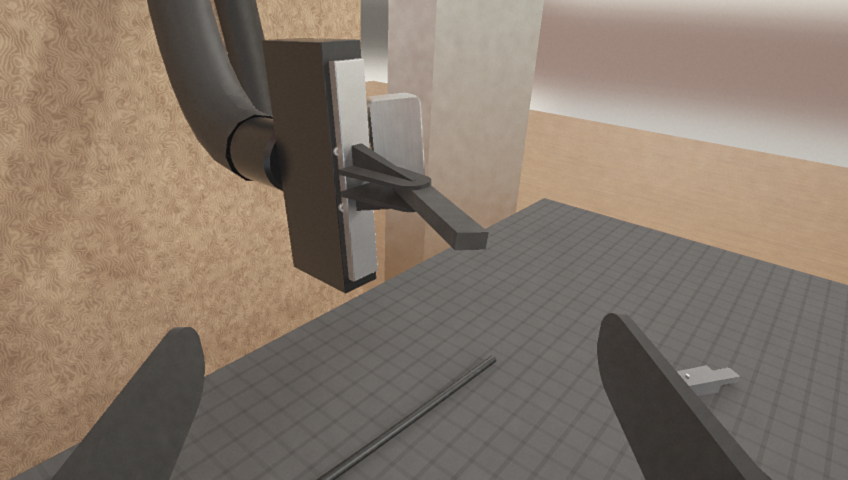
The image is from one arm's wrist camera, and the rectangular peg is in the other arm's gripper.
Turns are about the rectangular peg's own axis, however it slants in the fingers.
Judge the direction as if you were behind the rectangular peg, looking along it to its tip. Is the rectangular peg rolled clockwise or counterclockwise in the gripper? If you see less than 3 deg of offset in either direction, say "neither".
Counterclockwise

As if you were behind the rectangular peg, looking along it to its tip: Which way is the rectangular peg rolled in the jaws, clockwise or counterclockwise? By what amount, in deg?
8.8 deg counterclockwise
